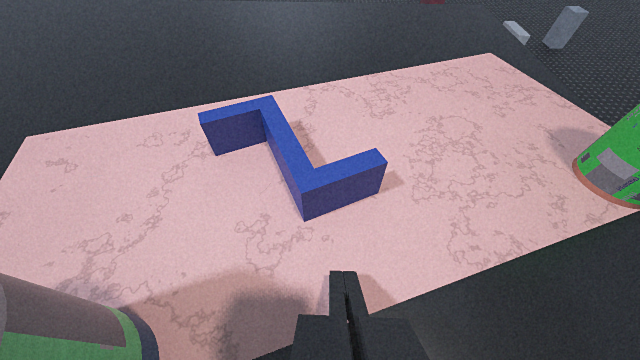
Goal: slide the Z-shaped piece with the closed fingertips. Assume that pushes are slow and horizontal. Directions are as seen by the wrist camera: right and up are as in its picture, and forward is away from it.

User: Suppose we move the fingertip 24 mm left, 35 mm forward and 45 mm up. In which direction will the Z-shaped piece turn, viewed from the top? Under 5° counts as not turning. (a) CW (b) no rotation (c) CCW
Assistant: b

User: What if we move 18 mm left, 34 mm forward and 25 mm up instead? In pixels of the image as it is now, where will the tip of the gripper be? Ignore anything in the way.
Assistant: (310, 223)
